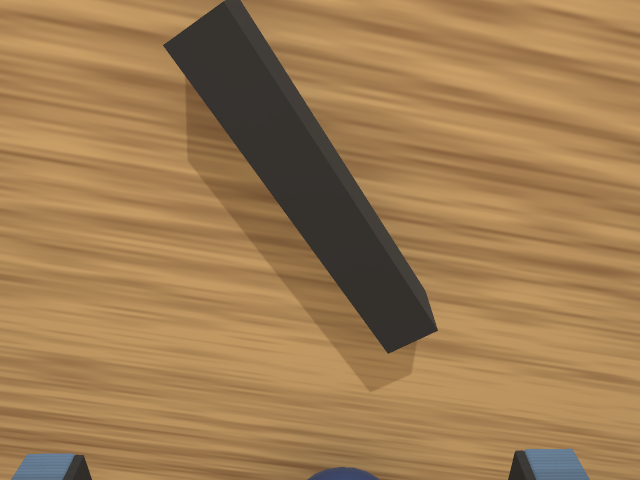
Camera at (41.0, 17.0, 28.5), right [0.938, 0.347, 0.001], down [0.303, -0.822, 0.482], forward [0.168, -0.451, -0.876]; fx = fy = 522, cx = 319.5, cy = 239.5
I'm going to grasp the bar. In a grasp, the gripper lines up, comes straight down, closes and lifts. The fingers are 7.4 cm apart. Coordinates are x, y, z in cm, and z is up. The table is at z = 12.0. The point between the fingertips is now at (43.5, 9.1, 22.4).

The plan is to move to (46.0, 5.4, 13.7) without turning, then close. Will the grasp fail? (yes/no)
yes
